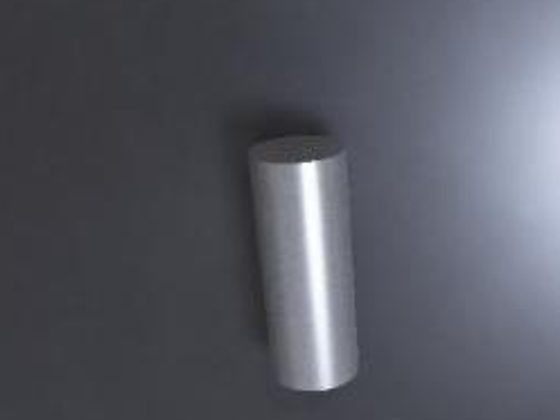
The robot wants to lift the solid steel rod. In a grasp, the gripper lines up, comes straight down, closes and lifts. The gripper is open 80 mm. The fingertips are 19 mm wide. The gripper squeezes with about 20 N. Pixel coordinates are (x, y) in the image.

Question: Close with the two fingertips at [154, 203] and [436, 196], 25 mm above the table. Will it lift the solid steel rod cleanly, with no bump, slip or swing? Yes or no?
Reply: No
